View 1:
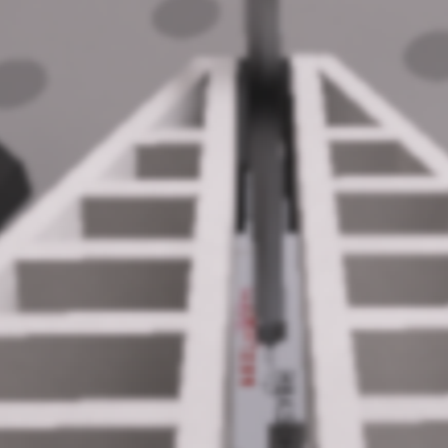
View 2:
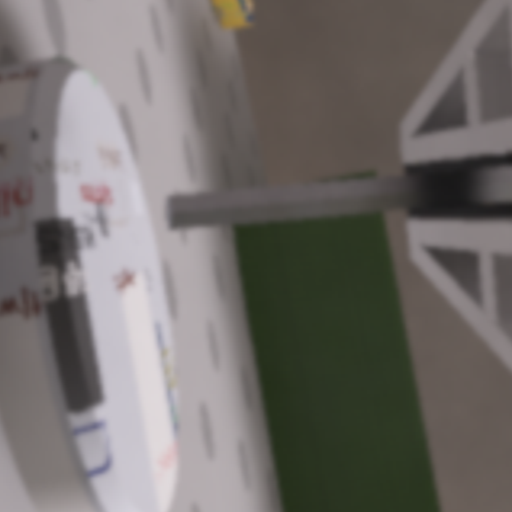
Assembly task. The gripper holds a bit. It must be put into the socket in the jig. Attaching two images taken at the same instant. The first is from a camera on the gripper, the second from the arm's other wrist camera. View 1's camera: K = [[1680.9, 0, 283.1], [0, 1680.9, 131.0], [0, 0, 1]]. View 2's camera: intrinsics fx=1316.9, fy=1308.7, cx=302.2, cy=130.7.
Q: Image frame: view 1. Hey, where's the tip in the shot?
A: (269, 314)
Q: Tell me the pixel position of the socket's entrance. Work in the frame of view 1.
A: (268, 331)
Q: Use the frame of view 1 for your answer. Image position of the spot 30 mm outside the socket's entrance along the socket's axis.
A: (234, 150)
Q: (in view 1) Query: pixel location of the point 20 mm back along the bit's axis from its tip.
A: (266, 163)
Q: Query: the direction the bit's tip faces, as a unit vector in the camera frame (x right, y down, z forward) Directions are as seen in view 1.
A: [0.01, 0.83, 0.55]
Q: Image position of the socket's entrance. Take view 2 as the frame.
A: (102, 216)
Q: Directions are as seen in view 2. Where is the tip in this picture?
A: (166, 212)
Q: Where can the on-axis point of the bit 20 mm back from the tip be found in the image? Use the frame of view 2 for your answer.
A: (368, 195)
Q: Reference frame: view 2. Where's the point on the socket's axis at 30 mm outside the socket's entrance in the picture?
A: (400, 160)
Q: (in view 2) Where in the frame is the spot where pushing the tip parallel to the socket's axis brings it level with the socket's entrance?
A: (97, 225)
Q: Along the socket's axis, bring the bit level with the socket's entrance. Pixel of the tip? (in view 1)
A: (276, 352)
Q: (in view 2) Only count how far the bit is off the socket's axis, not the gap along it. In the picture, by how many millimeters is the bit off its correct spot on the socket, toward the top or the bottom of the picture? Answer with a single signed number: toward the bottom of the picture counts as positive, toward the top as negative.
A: +1 mm
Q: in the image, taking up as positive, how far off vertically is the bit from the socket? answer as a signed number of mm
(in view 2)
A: -1 mm
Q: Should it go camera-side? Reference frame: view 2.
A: No.
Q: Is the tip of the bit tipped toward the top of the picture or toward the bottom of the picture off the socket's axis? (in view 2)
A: Up
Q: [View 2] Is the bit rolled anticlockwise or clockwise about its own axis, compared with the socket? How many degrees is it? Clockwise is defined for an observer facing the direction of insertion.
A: Unclear from this view: probably between 24° clockwise and 12° anticlockwise. I'd look again from closer, or from another side.
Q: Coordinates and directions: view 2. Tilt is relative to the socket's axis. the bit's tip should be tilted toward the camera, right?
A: no
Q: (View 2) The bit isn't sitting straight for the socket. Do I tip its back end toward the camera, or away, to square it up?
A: Toward
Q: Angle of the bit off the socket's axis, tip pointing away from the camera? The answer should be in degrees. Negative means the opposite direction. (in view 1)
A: -11
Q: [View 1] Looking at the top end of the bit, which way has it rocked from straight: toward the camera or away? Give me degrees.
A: Away from the camera, 11°
